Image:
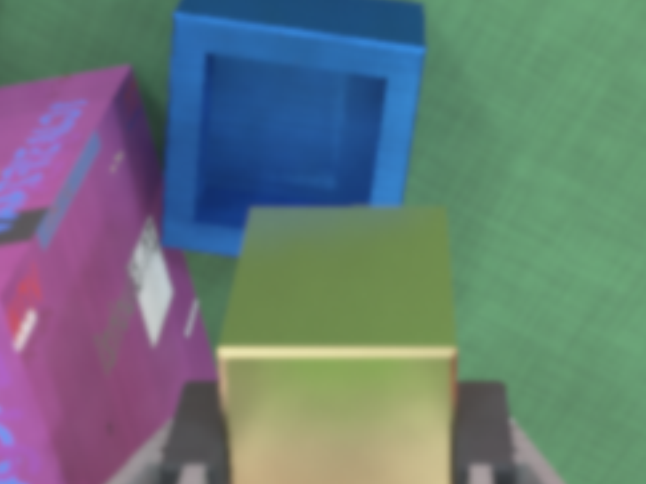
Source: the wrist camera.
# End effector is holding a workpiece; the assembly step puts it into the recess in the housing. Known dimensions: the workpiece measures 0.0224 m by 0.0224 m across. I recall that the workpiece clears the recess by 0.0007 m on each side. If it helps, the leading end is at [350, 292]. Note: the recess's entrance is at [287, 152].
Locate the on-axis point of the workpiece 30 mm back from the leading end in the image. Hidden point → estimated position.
[342, 423]
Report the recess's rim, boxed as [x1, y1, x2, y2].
[192, 52, 388, 245]
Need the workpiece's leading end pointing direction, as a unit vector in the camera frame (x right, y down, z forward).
[0.00, -0.51, 0.86]
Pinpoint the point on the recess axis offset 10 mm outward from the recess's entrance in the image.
[282, 179]
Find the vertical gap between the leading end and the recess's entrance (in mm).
27.4 mm
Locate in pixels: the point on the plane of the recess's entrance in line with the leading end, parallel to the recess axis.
[357, 205]
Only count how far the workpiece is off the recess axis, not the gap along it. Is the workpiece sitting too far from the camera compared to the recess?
Yes
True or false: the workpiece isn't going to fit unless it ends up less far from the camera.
True
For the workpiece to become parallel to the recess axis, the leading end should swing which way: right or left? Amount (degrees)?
0 degrees
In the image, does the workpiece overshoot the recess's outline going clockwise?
No.
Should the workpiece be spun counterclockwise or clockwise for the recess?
Clockwise
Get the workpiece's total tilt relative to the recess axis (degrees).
0 degrees
